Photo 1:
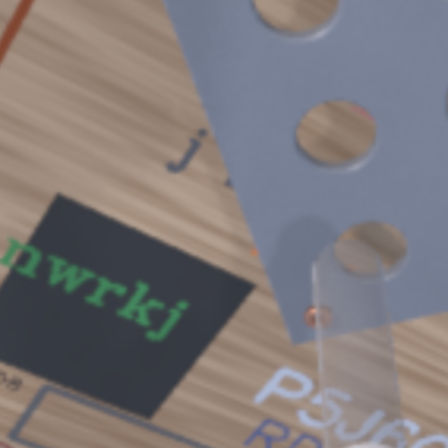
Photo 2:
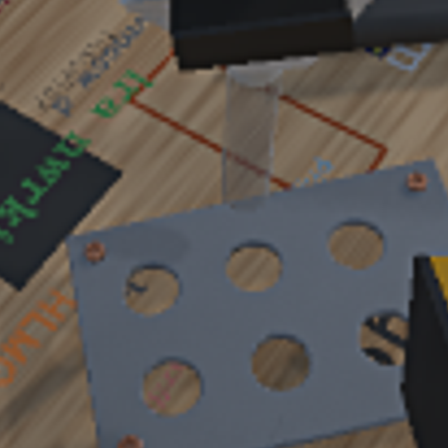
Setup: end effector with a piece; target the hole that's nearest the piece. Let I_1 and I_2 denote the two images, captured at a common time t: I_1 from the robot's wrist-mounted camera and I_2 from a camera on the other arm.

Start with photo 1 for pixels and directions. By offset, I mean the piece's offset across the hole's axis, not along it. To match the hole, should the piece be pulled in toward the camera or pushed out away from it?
Pulled in

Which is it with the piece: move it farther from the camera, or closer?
Move it closer to the camera, 1 mm.

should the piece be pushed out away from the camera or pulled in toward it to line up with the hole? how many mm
pulled in toward the camera, 1 mm

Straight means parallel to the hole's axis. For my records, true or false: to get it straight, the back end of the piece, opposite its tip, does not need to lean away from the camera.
False

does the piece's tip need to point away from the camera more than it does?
no

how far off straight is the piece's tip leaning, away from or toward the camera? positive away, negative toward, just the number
+5°
